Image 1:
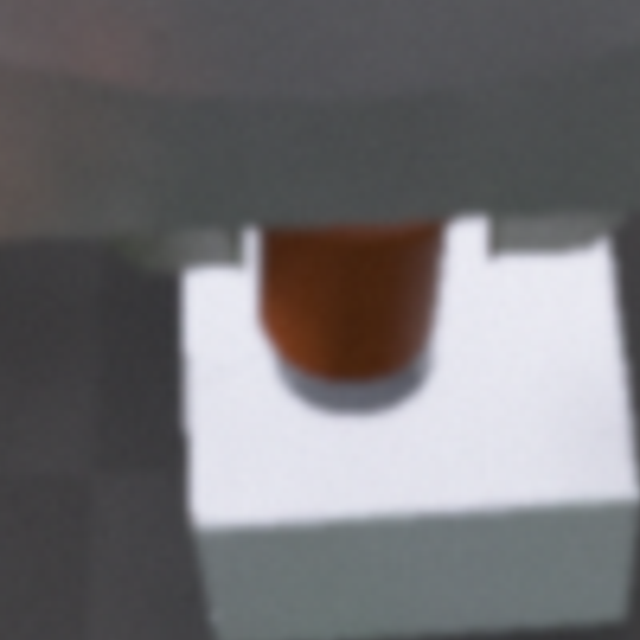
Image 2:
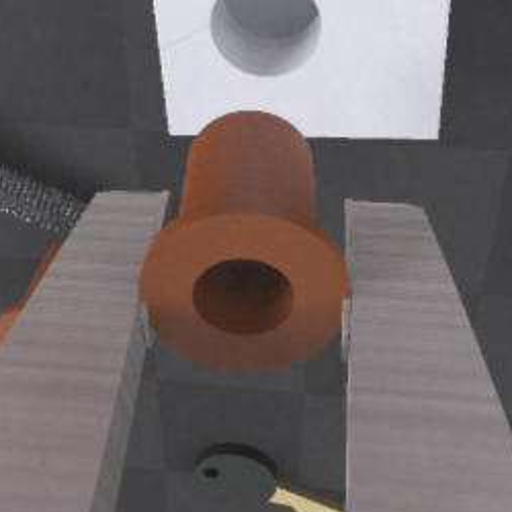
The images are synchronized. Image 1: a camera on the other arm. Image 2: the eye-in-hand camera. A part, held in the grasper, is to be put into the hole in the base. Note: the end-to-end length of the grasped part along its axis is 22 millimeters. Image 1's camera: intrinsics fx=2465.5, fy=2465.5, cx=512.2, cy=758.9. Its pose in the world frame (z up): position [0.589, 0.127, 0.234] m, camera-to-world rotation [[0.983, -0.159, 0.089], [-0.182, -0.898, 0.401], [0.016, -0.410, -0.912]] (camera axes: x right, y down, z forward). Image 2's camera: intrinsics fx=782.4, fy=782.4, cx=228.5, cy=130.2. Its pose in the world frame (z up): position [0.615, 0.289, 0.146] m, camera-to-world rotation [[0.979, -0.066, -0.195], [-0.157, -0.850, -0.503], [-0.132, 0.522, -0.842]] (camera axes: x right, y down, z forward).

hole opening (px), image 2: [265, 27]
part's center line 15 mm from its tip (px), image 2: [246, 246]
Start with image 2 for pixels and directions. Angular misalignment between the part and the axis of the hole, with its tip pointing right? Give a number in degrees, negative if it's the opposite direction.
-4
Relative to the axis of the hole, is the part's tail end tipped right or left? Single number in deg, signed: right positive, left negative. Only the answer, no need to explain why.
+4
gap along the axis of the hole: 18.8 mm
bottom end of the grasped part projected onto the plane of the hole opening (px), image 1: [357, 433]
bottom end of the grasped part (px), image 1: [347, 307]
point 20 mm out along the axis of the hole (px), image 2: [248, 102]
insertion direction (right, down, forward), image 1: [-0.02, 0.41, 0.91]
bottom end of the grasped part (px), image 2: [250, 164]
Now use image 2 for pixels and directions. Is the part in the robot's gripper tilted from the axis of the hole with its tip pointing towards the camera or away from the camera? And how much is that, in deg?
1° away
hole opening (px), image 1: [354, 345]
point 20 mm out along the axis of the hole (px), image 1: [344, 205]
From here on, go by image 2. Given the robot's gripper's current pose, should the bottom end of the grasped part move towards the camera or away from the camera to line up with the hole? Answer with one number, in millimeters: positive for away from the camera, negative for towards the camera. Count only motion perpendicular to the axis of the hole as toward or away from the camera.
-8.8
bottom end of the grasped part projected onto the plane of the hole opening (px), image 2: [265, 87]
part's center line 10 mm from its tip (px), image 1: [352, 229]
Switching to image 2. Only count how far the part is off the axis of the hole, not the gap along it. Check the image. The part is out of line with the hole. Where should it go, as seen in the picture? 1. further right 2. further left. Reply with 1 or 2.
2
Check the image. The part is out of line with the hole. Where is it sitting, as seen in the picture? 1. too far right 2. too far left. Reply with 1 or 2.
1
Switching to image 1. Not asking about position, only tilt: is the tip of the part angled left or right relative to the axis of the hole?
left
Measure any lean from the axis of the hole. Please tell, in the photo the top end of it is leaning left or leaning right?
right
